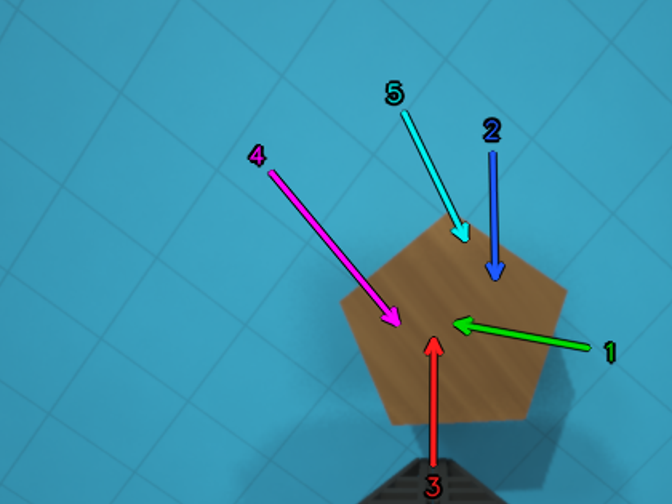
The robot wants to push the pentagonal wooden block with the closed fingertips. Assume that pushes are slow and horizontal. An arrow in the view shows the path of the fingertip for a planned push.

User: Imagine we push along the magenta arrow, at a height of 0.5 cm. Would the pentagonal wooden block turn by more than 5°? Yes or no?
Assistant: Yes
